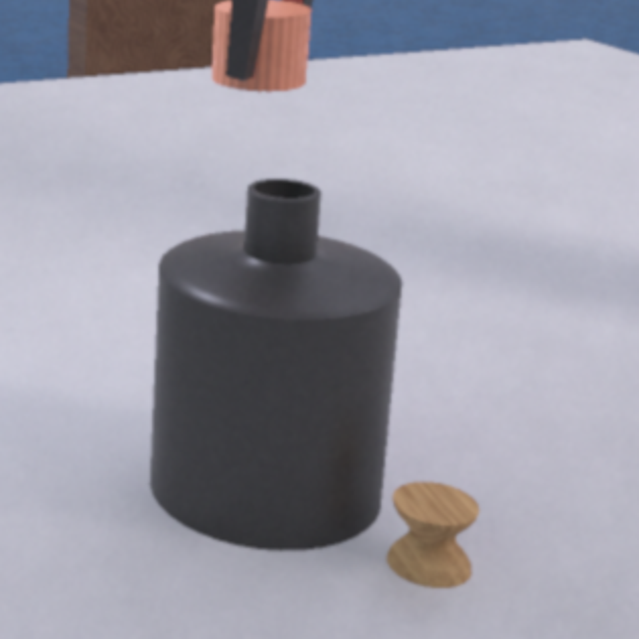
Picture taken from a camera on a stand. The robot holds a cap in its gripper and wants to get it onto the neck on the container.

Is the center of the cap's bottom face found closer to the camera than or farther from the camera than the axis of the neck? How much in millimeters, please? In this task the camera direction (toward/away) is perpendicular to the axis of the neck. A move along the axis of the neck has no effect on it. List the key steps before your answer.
Bottom at (258,80), neck at (284,189)
Gap along the axis ≈ 24.4 mm
Pushed straight on, it lands at (253,158)
Its miss has a component of 28.8 px farther from the camera
Scale that way ≈ 1.0 px/mm
Offset = 28.8 / 1.0 = 28.8 mm
Answer: 28.8 mm farther
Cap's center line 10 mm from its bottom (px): (260,48)
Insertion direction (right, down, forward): [-0.01, 0.96, 0.29]
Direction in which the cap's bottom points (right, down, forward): [-0.01, 0.96, 0.29]
